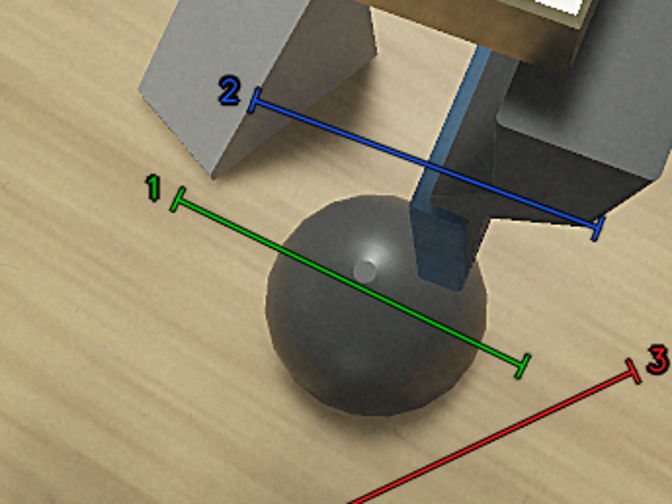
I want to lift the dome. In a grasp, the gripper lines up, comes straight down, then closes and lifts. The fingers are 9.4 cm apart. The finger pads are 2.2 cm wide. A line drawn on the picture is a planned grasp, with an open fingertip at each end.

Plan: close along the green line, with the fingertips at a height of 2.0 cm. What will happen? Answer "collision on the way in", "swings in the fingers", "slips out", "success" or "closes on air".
slips out
